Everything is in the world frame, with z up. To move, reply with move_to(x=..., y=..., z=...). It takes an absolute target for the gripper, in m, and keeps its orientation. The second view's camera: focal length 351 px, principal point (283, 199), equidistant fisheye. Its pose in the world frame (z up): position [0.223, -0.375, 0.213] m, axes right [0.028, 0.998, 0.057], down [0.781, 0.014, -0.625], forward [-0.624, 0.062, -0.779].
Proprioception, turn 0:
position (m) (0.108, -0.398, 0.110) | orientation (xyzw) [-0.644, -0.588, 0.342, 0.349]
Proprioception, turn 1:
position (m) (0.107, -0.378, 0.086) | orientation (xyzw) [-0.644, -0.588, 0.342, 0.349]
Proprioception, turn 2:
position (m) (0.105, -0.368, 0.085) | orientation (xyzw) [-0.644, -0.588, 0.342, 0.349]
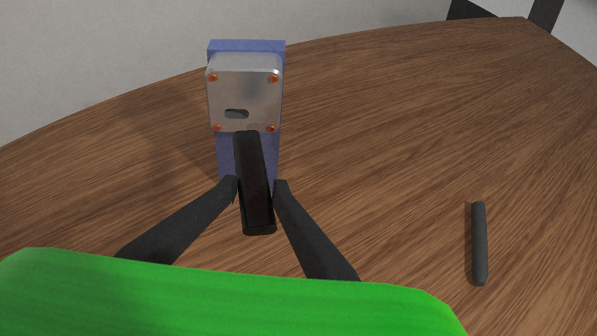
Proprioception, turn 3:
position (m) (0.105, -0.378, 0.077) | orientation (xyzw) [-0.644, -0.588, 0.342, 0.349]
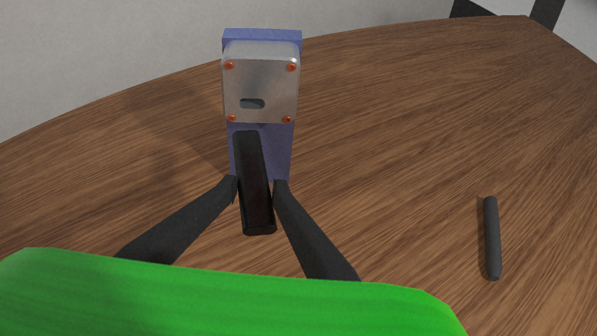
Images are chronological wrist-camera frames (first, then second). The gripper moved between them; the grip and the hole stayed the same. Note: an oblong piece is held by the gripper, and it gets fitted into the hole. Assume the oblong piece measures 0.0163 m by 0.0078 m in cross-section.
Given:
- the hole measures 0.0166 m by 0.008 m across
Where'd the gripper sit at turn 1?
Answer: (0.107, -0.378, 0.086)
